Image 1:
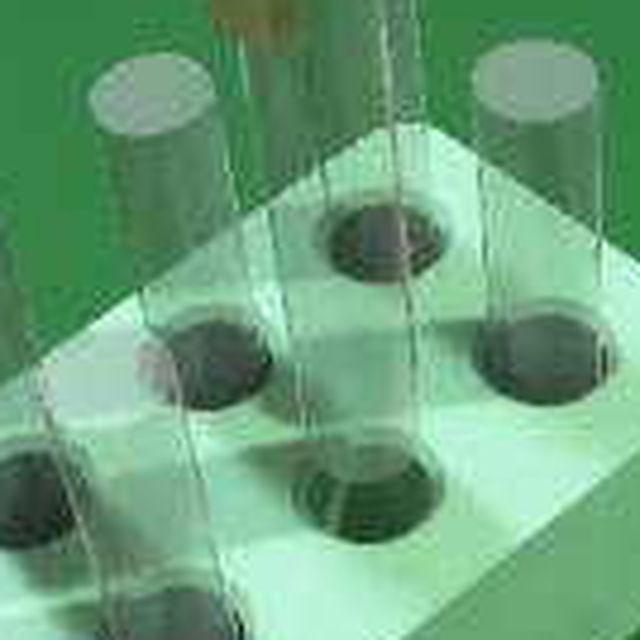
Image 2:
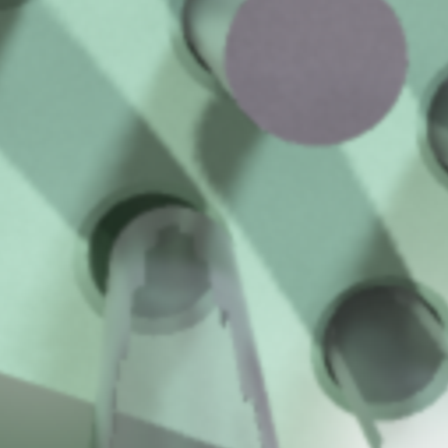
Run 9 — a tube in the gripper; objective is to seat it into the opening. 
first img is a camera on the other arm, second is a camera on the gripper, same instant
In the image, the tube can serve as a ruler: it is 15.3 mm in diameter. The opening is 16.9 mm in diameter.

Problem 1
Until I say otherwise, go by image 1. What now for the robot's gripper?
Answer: Tilt the tube's tail end 2° to the far side, pivoting on its tip. Shift the tube 2.3 mm to the near side. Then push it straight in.
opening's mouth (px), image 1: (368, 484)
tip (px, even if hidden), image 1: (365, 440)
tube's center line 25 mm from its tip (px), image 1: (349, 314)
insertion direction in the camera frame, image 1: [0.15, 0.49, 0.86]
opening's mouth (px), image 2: (154, 259)
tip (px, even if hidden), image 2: (173, 265)
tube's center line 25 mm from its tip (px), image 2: (177, 333)
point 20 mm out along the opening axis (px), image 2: (159, 304)
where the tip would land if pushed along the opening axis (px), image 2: (171, 252)
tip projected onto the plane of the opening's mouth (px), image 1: (369, 470)
